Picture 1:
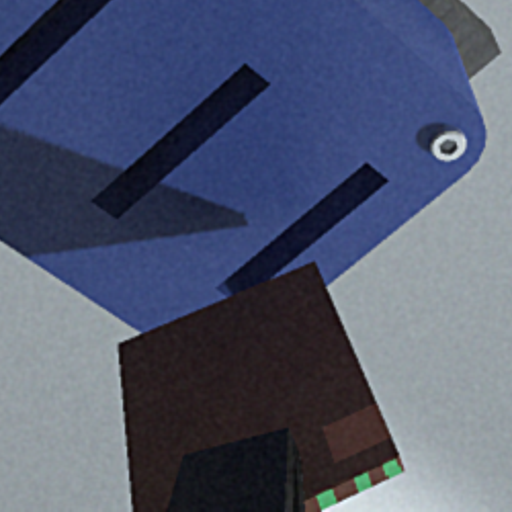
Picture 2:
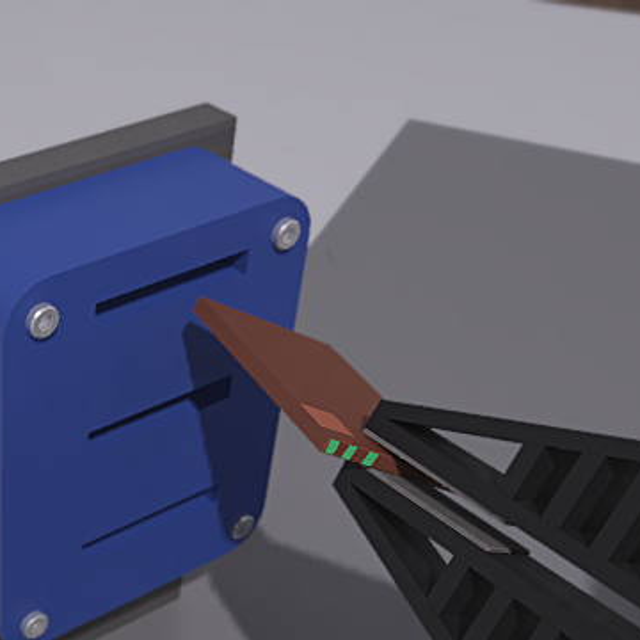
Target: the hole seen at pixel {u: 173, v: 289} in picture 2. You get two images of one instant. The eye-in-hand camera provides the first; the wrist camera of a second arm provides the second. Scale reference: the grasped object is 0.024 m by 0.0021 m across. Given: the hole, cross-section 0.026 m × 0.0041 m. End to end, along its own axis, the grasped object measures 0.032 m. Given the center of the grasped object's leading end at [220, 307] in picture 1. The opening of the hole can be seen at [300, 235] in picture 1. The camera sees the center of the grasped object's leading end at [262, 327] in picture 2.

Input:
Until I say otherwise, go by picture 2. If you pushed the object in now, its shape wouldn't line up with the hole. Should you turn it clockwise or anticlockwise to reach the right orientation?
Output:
Turn it anticlockwise.

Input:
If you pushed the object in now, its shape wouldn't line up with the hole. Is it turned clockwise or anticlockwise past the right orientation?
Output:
It's turned clockwise past it.

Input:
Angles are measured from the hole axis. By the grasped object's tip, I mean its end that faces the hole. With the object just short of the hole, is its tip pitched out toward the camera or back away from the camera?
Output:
Back away from the camera

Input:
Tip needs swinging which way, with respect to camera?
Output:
Toward the camera.

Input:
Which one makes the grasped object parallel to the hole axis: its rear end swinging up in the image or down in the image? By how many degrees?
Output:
up, 10 deg

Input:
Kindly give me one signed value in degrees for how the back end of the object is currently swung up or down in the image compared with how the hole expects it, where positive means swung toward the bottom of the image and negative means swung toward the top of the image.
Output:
+10°

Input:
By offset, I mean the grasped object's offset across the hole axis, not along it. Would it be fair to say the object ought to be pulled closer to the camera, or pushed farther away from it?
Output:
pulled
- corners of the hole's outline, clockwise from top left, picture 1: [215, 288], [366, 161], [389, 180], [238, 305]
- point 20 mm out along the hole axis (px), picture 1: [311, 367]
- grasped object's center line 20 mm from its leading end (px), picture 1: [251, 427]
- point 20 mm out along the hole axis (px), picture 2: [280, 357]
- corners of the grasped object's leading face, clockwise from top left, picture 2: [199, 295], [328, 344], [320, 356], [191, 309]
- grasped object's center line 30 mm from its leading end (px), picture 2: [388, 457]
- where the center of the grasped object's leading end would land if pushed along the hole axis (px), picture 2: [221, 301]
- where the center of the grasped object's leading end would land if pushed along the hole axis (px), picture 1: [221, 258]
